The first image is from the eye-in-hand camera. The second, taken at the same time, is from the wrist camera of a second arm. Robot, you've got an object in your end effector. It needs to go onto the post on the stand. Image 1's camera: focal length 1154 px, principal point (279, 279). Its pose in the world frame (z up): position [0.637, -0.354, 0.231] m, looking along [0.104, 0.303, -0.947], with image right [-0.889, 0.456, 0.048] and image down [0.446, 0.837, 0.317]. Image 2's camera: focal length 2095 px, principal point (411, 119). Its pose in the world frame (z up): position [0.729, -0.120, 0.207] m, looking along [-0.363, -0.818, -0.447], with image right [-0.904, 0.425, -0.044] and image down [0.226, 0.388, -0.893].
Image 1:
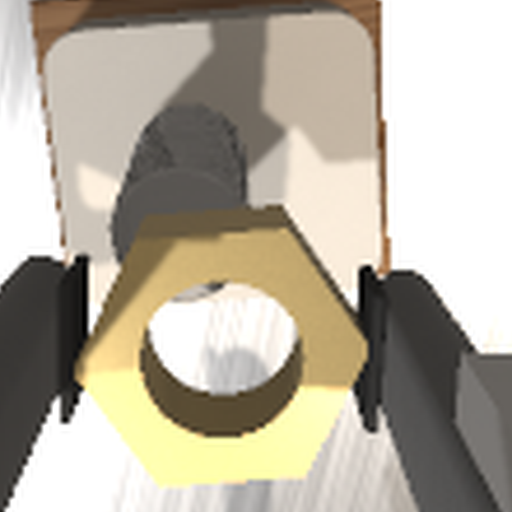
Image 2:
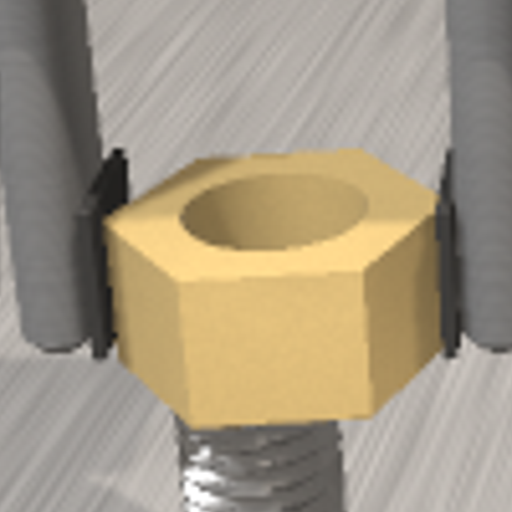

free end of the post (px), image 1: (181, 236)
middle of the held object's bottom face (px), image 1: (223, 323)
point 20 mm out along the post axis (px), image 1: (175, 283)
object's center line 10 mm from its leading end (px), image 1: (222, 345)
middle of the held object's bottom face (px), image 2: (286, 351)
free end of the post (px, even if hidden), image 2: (248, 325)
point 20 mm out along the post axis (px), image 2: (234, 173)
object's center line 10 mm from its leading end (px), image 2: (279, 269)
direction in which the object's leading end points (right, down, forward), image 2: [0.05, 0.93, 0.37]
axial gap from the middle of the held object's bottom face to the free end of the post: 3.8 mm
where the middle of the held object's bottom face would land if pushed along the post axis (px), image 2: (288, 380)
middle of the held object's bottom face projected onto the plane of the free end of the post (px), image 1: (223, 314)

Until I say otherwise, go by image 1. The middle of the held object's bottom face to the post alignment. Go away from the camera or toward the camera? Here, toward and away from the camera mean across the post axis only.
toward

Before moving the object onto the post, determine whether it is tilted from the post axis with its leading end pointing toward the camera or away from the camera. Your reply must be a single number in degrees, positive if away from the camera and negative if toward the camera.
5

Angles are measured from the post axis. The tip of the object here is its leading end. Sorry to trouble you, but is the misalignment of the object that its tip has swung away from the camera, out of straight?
Yes

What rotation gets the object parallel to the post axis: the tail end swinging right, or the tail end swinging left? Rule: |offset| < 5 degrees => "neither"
neither

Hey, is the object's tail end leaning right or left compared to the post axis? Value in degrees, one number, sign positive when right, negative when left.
-1

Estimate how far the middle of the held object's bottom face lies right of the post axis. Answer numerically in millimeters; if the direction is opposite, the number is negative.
6.4

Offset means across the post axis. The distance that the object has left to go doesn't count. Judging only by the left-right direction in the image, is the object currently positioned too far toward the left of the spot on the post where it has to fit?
No
